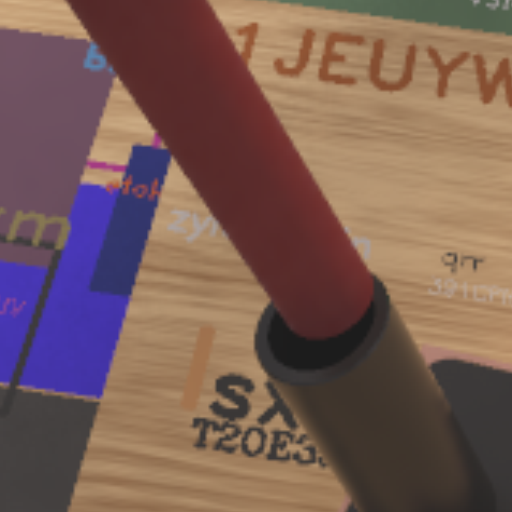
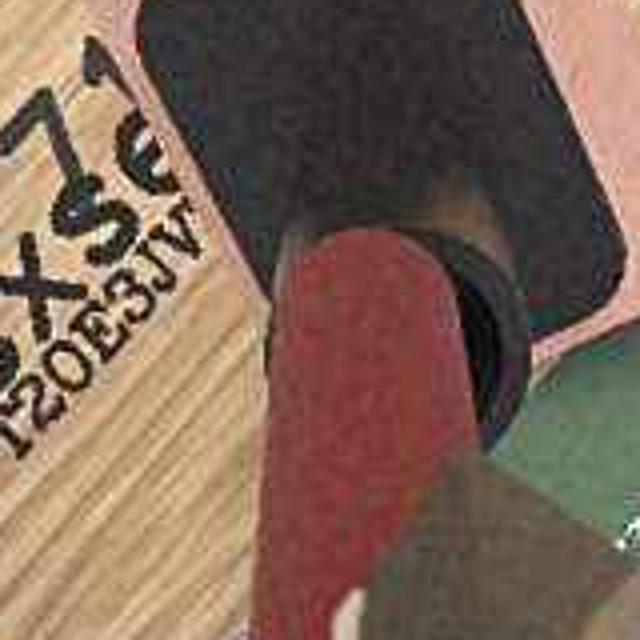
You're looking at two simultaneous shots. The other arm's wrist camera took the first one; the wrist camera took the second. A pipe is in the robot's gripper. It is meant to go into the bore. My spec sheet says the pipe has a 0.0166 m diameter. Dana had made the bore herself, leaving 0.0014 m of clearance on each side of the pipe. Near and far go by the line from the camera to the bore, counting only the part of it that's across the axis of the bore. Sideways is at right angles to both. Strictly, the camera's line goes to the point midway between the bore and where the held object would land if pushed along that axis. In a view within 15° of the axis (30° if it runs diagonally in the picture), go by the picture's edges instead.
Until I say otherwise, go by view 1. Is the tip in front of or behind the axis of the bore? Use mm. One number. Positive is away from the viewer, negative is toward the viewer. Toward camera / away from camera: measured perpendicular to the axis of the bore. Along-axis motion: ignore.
3.5
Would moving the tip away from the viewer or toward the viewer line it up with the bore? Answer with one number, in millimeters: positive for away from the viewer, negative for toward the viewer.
-3.5
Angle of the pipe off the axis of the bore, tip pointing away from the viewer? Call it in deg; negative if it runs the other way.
1.5
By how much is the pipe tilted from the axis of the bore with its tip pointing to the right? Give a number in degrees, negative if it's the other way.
1.5
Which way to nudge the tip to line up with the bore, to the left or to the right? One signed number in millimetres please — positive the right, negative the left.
-3.2
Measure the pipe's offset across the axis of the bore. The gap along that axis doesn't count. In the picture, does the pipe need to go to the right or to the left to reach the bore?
It needs to go to the left.
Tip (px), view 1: (328, 297)
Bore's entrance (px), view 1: (321, 322)
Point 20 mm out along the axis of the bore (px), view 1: (277, 249)
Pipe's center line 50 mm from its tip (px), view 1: (207, 107)
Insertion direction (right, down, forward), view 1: [0.31, 0.70, 0.64]
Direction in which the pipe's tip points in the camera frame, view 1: [0.32, 0.68, 0.66]
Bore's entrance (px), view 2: (398, 359)
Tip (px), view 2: (366, 319)
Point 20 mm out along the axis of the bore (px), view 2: (399, 428)
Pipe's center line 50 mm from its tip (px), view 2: (374, 535)
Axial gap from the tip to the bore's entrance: 0.5 mm
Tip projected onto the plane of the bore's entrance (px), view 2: (366, 318)
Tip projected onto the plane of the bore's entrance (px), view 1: (329, 298)
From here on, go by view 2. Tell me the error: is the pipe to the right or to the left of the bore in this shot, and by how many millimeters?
To the left, 2.9 millimeters
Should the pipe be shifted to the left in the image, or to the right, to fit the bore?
It should be shifted to the right.
